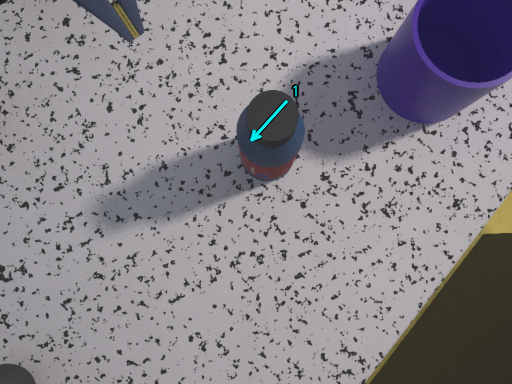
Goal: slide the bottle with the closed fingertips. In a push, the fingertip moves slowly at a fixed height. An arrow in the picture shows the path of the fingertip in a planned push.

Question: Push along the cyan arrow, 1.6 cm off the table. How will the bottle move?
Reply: It slides along, and stays upright.
